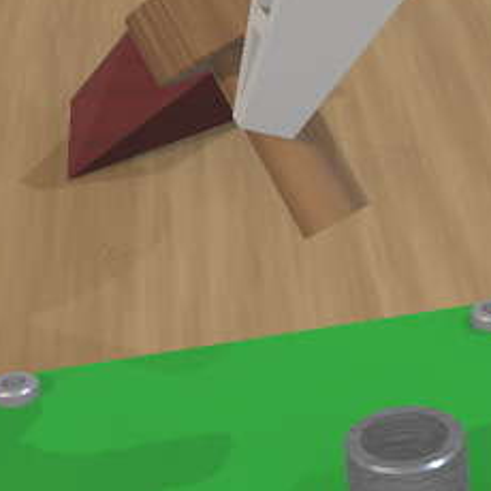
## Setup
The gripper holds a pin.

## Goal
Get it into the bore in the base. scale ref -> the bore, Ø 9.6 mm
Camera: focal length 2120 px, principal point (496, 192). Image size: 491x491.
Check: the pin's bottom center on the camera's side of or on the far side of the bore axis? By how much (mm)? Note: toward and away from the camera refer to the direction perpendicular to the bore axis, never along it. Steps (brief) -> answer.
Bottom at (337, 221), bore at (404, 436)
Gap along the axis ≈ 12.2 mm
Pushed straight in, it lands at (346, 311)
Its miss has a component of 129.2 px away from the camera
Scale that way ≈ 4.49 px/mm
Offset = 129.2 / 4.49 = 28.8 mm
Final answer: 28.8 mm to the far side
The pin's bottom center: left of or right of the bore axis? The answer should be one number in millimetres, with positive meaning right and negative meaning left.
-5.4
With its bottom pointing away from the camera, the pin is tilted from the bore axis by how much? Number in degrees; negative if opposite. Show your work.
If it were straight, the pin would be seen about 63° from end-on
It's seen about 88° from end-on
Its rear end leans 88 - 63 = 25° away from the camera, so its bottom points towards the camera
Final answer: -25
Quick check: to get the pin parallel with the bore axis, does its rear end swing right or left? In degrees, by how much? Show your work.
Bottom at (337, 221)
20 mm back along its center line: (254, 71)
If it were straight, that would be at (322, 64)
The difference has a component of 70.3 px left
At about 8.72 px/mm, that's 70.3 / 8.72 = 8.1 mm
Its rear end leans asin(8.1 / 20) = 24° that way, so its bottom points right
Final answer: 24° right
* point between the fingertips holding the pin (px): (239, 92)
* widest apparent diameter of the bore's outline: 89 px
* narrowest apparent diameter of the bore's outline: 48 px
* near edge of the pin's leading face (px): (331, 225)
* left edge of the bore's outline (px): (360, 440)
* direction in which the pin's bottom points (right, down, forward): [0.48, 0.88, 0.05]
